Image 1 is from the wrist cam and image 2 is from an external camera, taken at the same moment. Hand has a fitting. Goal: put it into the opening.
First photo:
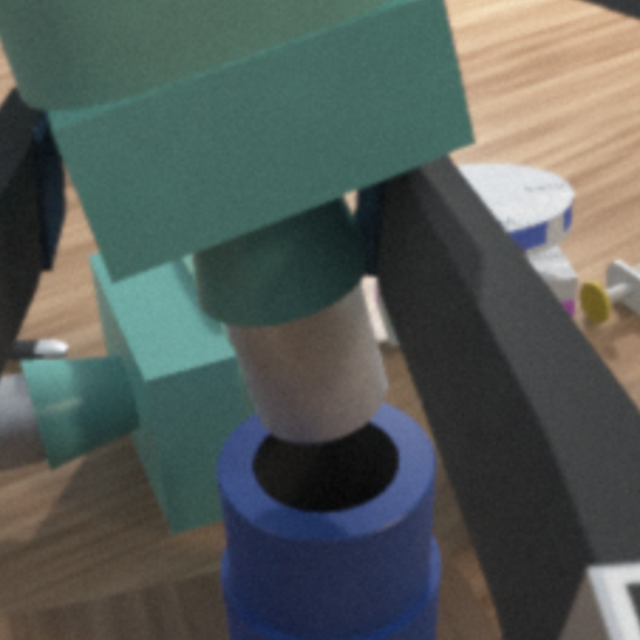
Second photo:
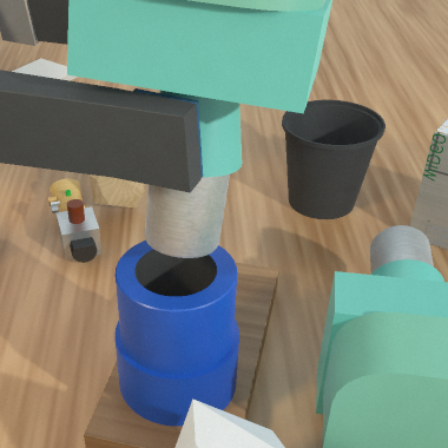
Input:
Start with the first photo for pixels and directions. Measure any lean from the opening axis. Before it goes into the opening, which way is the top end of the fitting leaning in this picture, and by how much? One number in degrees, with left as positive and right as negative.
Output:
11.2°
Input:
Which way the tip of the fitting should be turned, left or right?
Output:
It should be turned to the left.
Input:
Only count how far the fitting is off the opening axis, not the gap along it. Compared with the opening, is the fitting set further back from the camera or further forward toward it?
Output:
Further back
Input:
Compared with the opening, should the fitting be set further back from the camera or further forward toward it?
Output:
Further forward
